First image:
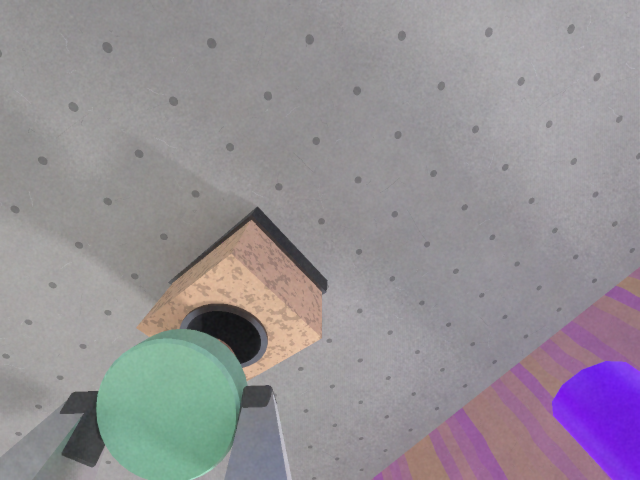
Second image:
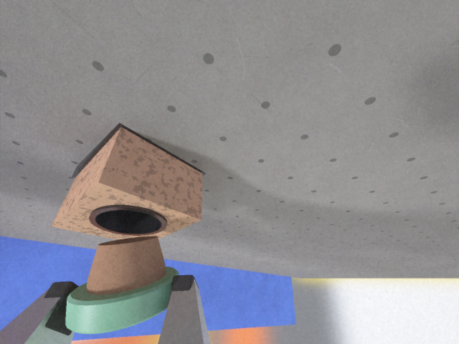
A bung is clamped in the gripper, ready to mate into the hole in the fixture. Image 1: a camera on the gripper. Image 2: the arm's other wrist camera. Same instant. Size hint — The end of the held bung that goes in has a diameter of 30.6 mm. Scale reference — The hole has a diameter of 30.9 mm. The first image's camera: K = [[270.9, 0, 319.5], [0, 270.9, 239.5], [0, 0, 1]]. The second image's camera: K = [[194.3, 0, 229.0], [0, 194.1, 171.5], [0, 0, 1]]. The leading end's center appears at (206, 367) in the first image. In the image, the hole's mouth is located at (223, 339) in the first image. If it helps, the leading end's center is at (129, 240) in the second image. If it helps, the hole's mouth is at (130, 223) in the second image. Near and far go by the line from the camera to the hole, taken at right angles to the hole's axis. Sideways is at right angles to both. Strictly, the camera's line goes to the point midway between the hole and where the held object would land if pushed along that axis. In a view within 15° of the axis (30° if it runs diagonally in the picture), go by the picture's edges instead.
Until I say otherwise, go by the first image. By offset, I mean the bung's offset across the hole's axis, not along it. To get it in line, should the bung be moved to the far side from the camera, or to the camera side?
To the camera side, 5.5 mm.
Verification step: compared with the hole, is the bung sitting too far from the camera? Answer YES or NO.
YES
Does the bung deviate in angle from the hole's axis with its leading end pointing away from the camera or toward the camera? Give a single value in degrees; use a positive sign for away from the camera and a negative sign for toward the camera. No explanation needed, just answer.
23
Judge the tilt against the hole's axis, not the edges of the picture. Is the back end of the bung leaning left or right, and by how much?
Left, 12°
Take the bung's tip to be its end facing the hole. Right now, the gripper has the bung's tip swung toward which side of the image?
Right
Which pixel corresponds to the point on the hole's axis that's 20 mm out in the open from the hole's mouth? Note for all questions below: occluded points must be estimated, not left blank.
(205, 384)
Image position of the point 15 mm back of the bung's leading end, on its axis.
(187, 389)
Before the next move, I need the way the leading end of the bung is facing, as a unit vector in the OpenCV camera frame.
[0.02, -0.02, 1.00]
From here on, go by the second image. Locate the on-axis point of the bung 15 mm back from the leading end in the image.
(129, 275)
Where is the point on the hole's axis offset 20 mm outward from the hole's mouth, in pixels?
(119, 266)
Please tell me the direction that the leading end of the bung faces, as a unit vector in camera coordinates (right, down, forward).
[-0.09, -0.98, 0.19]
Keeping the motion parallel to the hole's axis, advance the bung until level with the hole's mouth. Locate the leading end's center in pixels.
(134, 219)
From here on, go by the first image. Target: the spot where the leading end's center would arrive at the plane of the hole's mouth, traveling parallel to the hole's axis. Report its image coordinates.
(215, 346)
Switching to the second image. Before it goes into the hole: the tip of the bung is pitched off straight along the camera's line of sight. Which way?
Toward the lens
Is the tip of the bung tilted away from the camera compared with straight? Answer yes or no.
no
